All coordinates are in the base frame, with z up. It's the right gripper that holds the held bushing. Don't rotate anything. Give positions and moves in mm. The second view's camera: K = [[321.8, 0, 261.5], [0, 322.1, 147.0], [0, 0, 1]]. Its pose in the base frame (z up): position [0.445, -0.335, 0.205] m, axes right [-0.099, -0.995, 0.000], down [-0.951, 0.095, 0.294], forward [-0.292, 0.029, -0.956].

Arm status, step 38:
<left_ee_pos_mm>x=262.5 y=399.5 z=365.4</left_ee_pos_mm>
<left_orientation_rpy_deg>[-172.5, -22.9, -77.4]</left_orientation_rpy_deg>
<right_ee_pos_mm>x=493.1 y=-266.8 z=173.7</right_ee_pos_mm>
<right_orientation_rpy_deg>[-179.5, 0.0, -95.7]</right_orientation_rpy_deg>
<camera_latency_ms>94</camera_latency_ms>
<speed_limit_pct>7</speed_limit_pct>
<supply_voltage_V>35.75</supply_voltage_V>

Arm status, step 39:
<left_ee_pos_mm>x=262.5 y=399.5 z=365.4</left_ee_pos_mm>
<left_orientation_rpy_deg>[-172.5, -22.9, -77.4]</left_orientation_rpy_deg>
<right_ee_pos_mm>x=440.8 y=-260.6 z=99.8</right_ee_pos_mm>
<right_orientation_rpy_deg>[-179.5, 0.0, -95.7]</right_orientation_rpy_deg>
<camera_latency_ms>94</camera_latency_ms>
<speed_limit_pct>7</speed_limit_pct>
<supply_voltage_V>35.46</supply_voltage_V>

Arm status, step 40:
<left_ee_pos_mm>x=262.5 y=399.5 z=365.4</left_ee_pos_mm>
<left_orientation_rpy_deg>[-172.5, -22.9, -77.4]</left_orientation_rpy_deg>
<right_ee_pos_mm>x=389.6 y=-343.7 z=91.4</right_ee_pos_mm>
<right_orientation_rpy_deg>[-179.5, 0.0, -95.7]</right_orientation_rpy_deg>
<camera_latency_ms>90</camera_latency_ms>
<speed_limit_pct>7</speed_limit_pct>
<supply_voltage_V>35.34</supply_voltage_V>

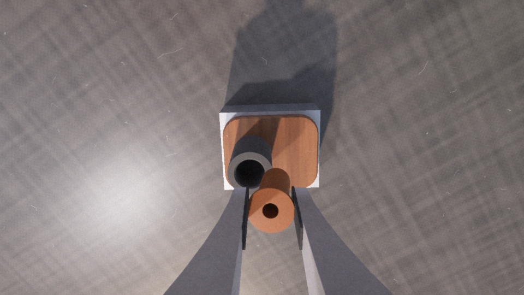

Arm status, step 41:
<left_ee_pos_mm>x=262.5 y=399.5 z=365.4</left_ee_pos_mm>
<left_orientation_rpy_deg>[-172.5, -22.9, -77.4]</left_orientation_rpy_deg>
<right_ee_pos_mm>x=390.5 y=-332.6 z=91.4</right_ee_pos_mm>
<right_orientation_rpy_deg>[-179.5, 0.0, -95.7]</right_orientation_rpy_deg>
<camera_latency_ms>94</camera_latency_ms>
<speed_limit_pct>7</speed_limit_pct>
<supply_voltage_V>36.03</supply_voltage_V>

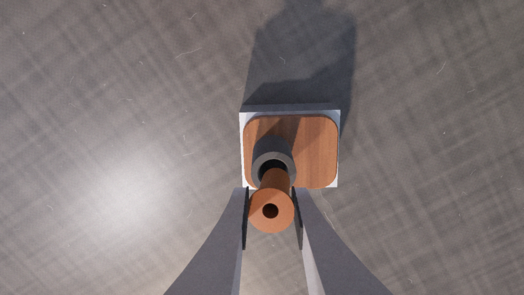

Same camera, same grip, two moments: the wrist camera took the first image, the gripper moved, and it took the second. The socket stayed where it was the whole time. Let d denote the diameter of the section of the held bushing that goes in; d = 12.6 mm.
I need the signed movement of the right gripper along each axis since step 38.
x=-102.6 y=-65.8 z=-82.3

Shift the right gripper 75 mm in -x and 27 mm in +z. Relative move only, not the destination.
x=-75.0 y=0.0 z=27.0

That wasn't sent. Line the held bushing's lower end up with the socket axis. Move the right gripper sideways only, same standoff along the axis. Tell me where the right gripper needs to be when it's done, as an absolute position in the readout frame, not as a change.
x=390.9 y=-331.9 z=91.4
